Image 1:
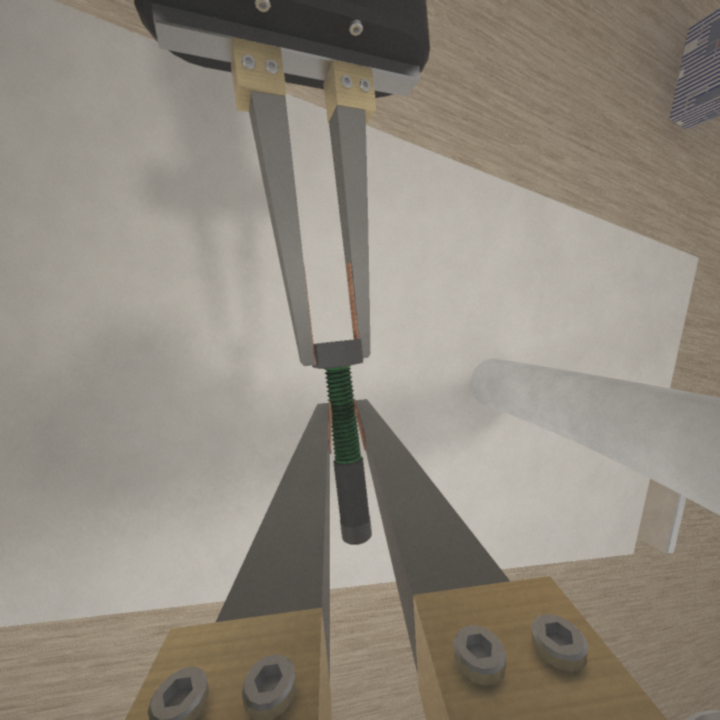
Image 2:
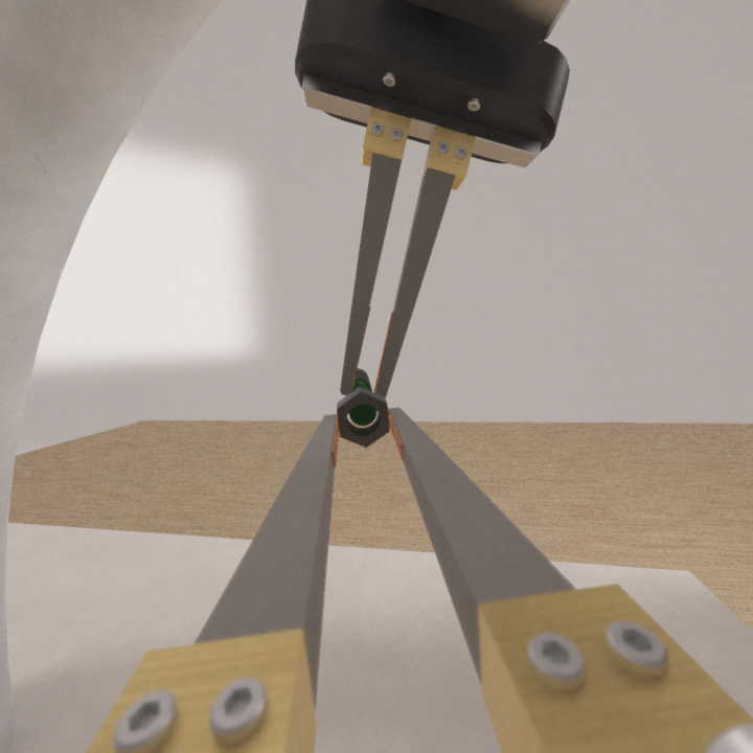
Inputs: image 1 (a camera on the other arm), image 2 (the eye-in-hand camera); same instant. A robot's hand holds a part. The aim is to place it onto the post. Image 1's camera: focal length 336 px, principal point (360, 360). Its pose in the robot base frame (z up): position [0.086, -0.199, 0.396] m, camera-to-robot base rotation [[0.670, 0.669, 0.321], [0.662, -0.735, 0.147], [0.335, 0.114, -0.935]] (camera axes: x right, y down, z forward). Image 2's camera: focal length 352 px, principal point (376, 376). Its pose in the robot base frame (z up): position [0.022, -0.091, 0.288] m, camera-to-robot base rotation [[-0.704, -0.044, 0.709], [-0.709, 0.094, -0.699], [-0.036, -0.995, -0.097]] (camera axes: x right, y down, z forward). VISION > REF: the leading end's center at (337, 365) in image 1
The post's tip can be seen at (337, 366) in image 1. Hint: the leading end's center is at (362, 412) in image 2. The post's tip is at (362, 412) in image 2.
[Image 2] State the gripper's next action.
It's lined up and straight, so slide it straight on.
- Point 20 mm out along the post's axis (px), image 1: (331, 318)
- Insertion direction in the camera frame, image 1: [0.11, 0.99, 0.07]
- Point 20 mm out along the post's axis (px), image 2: (365, 428)
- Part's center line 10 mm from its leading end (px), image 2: (363, 420)
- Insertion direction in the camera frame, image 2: [-0.08, -0.18, 0.98]
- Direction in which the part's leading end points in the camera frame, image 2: [-0.08, -0.17, 0.98]
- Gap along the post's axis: 0 mm
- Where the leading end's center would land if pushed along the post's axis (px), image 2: (362, 412)
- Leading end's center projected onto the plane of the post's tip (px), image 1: (337, 365)
